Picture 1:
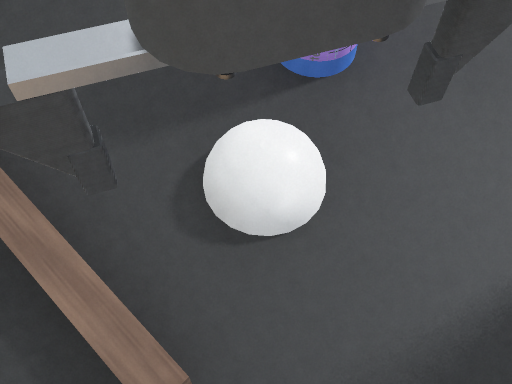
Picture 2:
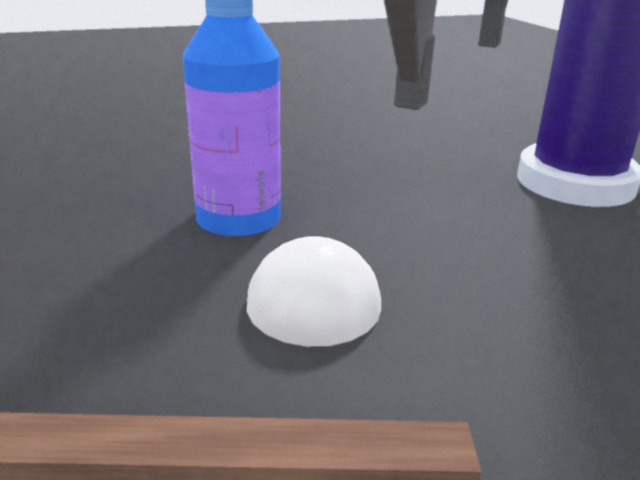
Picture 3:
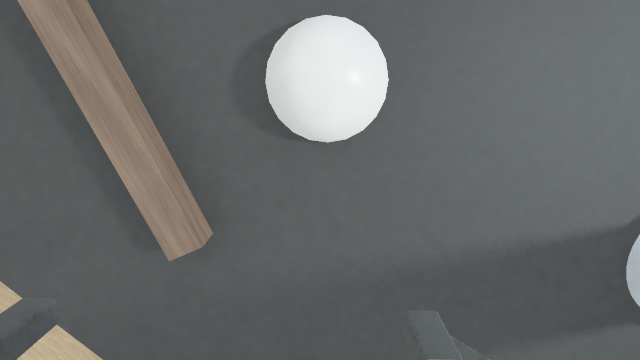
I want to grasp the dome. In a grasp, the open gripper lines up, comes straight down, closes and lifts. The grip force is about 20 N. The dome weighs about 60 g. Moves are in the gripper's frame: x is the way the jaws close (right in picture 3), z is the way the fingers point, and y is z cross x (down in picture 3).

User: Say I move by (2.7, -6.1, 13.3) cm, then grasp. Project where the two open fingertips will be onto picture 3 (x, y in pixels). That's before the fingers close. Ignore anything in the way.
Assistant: (250, 89) and (408, 95)

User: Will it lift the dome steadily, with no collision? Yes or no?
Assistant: Yes

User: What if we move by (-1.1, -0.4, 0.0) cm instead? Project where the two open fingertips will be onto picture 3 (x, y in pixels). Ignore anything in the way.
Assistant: (17, 295) and (365, 306)
